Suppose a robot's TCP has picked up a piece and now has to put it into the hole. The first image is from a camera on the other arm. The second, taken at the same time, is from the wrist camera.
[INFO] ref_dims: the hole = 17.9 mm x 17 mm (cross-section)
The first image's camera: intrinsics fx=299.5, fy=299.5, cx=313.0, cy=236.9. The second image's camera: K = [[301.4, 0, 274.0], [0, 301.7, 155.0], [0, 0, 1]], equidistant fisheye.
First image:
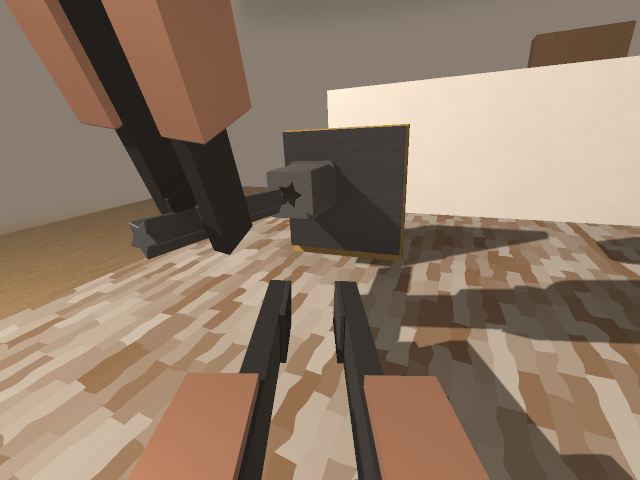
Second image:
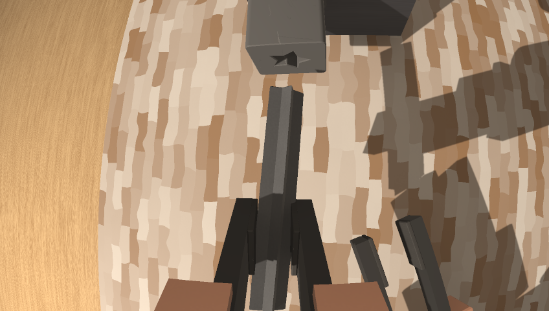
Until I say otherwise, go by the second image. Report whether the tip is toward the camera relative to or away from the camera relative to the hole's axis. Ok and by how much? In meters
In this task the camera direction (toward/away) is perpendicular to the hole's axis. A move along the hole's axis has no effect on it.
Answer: 0.000 m

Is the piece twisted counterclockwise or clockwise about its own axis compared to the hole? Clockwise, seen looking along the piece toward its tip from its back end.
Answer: clockwise

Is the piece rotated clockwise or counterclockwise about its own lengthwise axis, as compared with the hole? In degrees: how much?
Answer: 9° clockwise

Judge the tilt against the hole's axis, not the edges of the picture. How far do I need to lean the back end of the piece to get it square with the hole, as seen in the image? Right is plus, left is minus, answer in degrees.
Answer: 4°

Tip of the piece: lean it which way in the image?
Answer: Left

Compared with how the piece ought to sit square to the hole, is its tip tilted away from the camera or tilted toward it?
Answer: Away from the camera

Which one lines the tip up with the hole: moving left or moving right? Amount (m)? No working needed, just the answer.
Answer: 0.002 m right

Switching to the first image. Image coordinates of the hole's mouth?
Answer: [289, 195]

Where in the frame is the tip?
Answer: [277, 200]

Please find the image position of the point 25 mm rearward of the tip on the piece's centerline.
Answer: [254, 206]

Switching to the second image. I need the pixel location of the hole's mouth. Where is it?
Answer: [289, 60]

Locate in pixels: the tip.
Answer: [285, 91]

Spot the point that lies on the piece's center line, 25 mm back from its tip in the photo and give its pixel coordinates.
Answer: [280, 145]

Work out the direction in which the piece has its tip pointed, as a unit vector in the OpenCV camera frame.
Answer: [0.09, -0.98, 0.17]

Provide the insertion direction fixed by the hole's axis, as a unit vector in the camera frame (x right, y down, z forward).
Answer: [0.01, -0.99, 0.12]

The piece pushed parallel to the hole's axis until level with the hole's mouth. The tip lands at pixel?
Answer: [285, 60]

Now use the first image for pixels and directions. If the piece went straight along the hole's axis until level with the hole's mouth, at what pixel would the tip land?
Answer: [287, 195]

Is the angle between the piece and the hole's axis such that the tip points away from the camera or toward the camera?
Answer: toward

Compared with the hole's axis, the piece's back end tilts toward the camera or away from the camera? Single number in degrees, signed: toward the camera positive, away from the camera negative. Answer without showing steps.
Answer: -2
